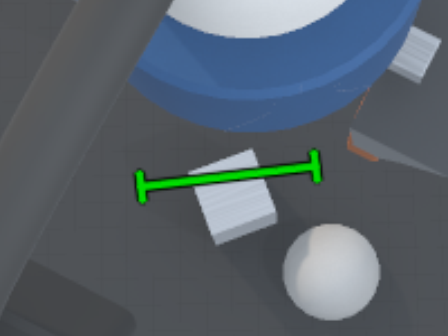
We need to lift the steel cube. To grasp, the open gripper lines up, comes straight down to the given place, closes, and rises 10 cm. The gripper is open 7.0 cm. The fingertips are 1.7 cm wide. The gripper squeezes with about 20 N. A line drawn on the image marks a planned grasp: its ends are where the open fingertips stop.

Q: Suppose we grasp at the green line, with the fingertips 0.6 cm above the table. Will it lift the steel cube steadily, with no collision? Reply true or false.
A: true
